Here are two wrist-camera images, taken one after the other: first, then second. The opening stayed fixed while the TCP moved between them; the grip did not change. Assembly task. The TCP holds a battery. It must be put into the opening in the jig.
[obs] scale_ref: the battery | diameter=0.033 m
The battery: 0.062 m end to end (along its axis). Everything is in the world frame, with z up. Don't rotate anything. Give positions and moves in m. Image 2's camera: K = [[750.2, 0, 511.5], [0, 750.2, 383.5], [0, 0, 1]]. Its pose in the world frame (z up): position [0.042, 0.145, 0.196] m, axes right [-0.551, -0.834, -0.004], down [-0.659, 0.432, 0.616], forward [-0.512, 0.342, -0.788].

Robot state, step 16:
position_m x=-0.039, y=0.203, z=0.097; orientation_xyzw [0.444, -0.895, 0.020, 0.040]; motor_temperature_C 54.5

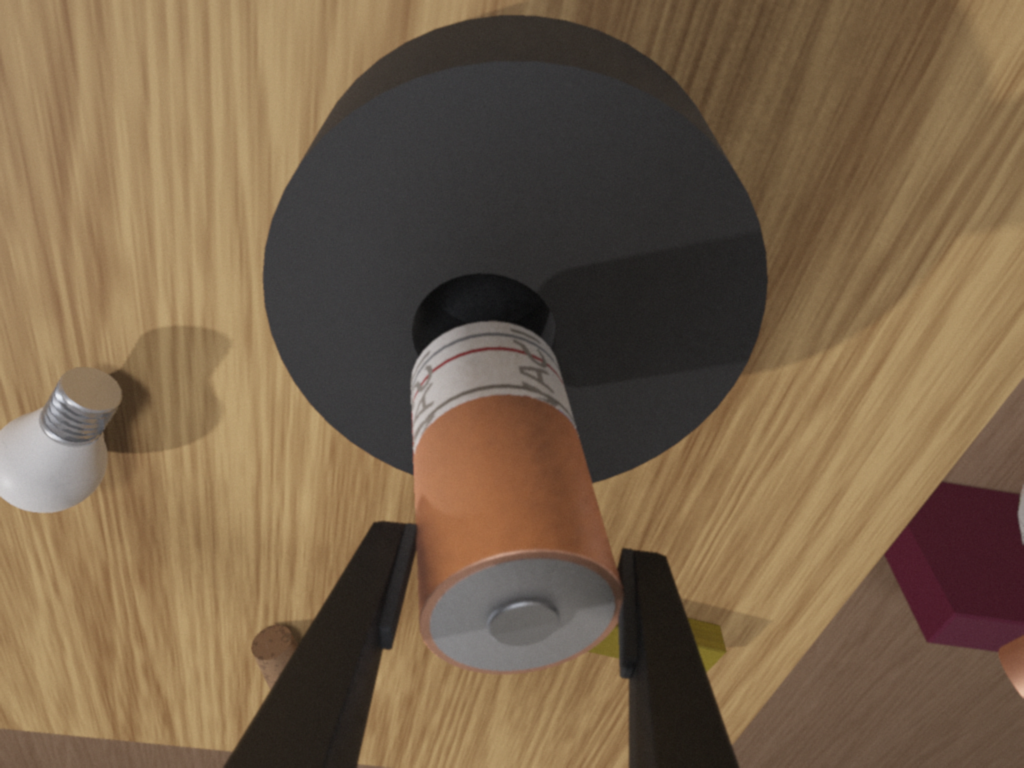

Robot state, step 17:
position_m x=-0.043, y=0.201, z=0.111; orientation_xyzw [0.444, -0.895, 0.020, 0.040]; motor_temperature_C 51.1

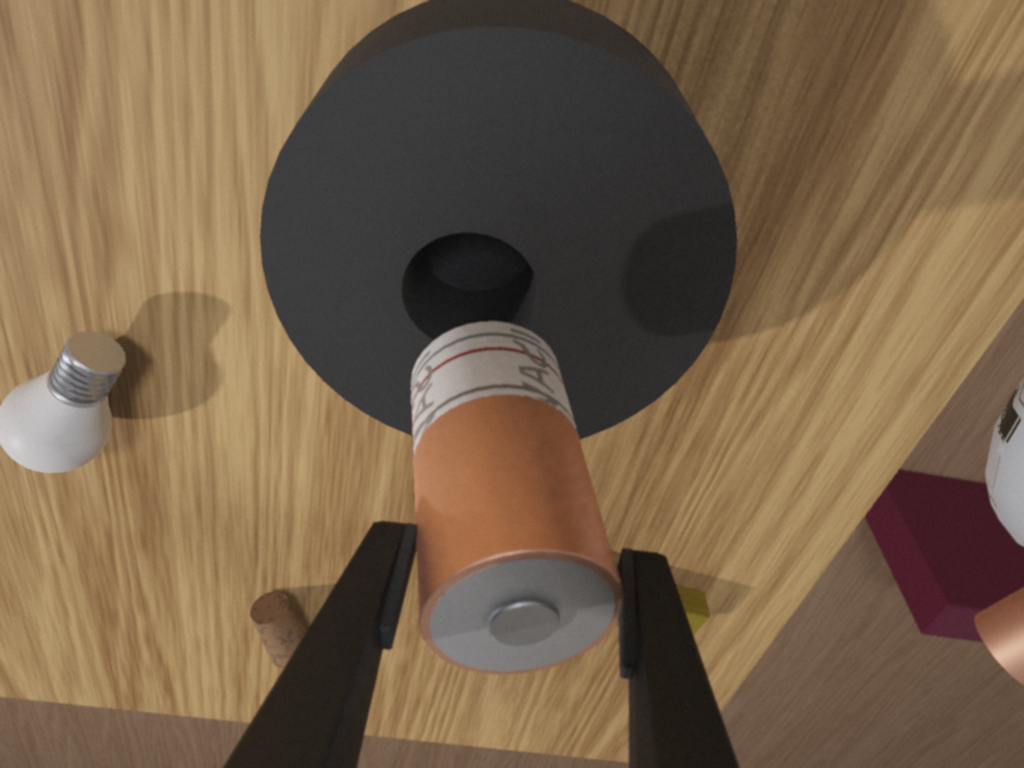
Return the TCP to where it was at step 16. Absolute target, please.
x=-0.039, y=0.203, z=0.097
